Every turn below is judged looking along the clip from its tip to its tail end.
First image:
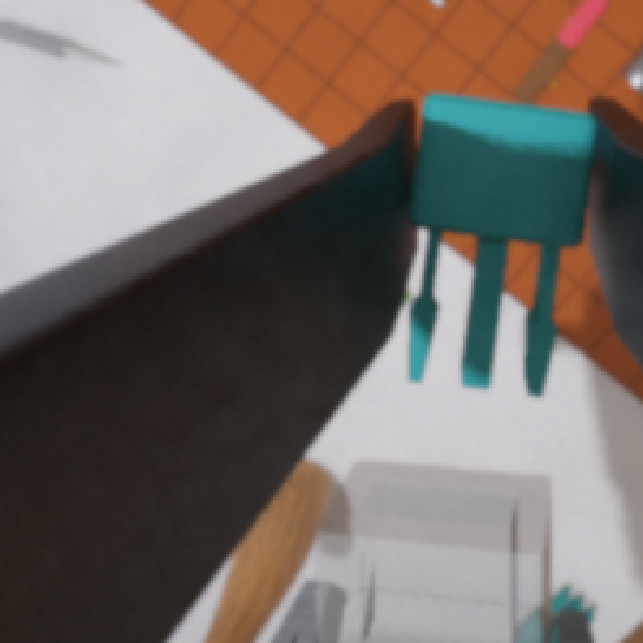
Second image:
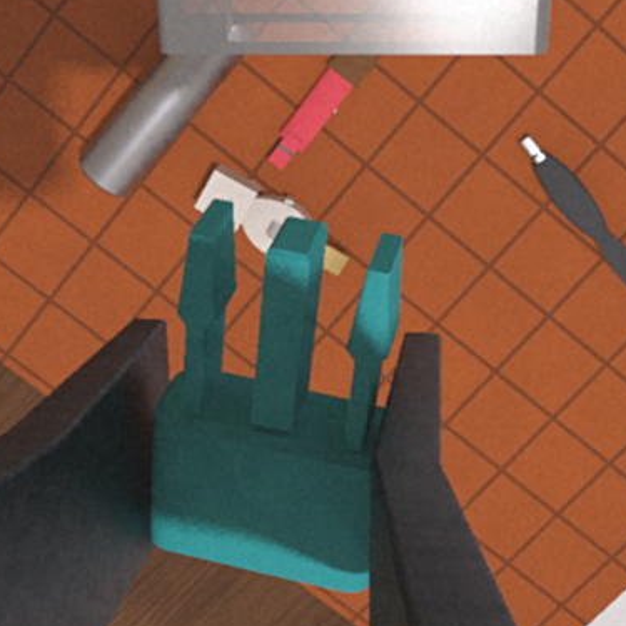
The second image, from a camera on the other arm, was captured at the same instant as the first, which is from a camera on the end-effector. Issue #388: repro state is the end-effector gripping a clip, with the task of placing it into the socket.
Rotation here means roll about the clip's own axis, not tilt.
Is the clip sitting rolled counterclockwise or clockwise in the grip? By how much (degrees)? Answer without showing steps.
Clockwise, 3.7 degrees
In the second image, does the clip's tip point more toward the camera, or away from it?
Toward
